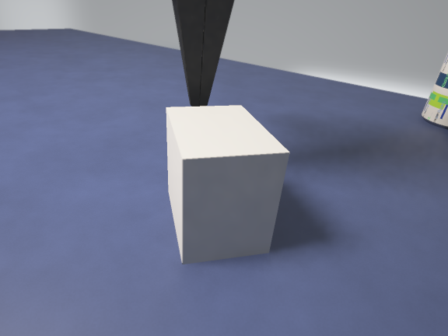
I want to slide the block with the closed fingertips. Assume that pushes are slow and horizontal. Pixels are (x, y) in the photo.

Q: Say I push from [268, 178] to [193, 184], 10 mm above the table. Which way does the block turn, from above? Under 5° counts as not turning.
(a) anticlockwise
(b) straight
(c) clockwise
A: a
